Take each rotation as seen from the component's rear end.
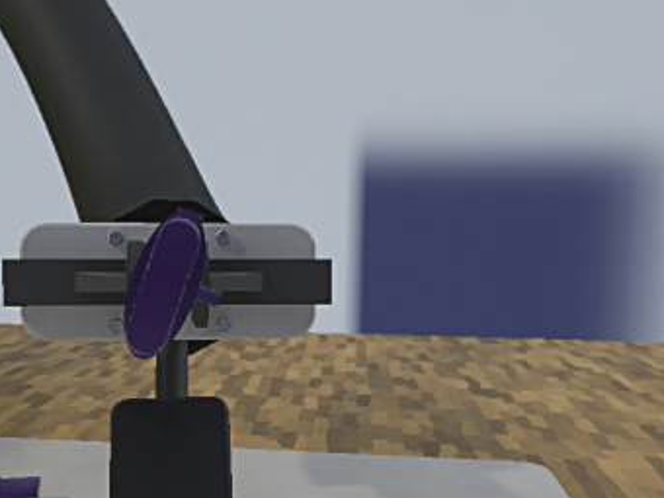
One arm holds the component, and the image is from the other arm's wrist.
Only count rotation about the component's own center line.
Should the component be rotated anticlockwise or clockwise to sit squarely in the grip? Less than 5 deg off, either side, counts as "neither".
Clockwise
